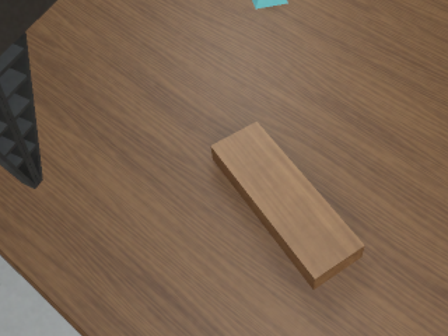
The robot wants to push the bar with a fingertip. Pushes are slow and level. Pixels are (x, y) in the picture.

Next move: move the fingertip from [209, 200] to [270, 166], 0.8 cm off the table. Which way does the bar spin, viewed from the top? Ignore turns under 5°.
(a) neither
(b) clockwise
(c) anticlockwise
b
